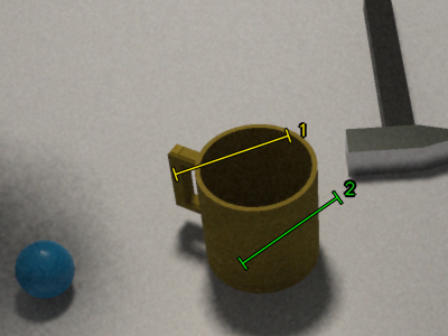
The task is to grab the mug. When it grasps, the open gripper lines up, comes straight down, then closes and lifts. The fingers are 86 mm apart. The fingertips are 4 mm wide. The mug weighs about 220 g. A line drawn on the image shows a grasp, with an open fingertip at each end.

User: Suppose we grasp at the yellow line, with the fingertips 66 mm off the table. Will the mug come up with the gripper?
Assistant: Yes.
